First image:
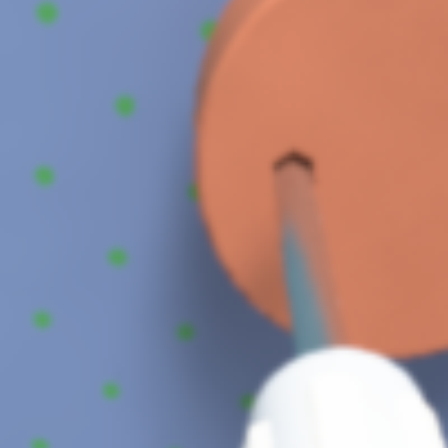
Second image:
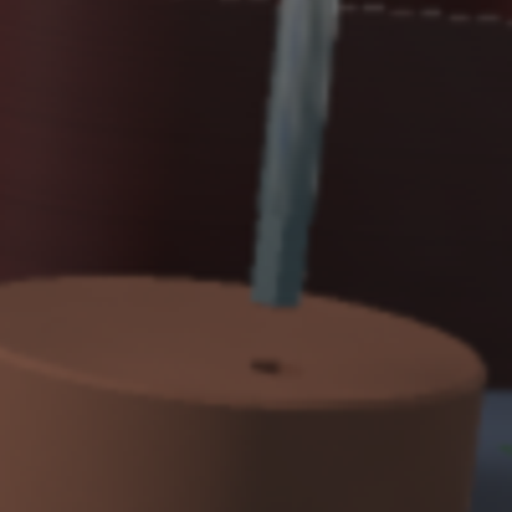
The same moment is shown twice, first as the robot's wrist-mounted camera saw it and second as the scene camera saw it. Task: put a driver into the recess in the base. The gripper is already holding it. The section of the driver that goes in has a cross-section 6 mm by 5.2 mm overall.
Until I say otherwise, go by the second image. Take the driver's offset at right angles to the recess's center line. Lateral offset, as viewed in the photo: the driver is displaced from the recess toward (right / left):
Left
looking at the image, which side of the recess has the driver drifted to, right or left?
left
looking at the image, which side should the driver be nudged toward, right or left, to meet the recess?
right
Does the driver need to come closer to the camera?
No.
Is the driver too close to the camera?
Yes.
